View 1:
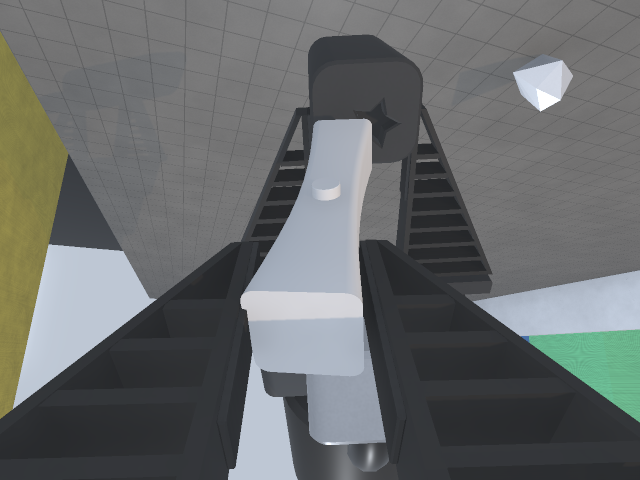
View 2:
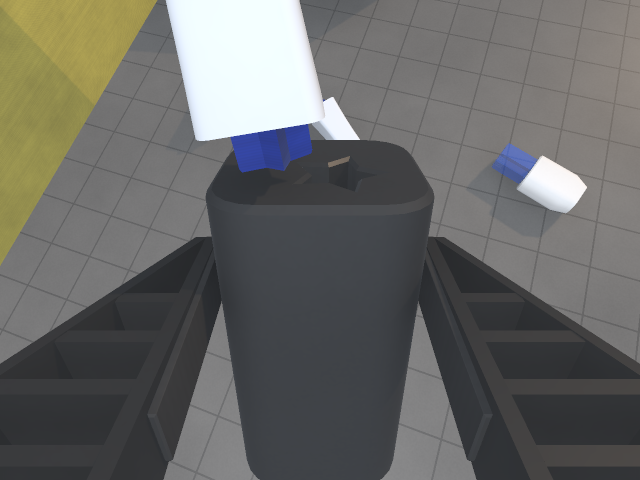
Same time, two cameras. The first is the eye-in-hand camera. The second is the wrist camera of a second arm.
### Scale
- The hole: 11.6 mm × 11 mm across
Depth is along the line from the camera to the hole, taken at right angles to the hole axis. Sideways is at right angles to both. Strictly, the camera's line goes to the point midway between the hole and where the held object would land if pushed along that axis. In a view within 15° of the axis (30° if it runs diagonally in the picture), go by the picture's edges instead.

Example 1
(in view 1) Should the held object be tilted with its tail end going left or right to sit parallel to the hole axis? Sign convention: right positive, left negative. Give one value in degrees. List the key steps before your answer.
Tip at (344, 139)
50 mm back along its center line: (321, 253)
If it were straight, that would be at (372, 246)
The difference has a component of 50.0 px left
At about 6.49 px/mm, that's 50.0 / 6.49 = 7.7 mm
Its tail end leans asin(7.7 / 50) = 9° that way, so its tip points right
=> 9
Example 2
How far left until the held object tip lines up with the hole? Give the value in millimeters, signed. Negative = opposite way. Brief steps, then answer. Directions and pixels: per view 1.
Tip at (344, 139), hole at (374, 124)
Gap along the axis ≈ 2.7 mm
Pushed straight in, it lands at (344, 136)
Its miss has a component of 32.9 px left
Scale that way ≈ 3.9 px/mm
Offset = 32.9 / 3.9 = 8.4 mm
=> -8.4
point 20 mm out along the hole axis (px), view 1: (388, 151)
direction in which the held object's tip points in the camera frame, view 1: [0.12, -0.56, 0.82]
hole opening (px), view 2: (337, 172)
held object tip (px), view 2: (274, 159)
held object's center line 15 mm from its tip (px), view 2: (243, 24)
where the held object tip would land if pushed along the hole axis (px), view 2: (275, 180)
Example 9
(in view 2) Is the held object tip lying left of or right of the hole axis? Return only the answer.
left
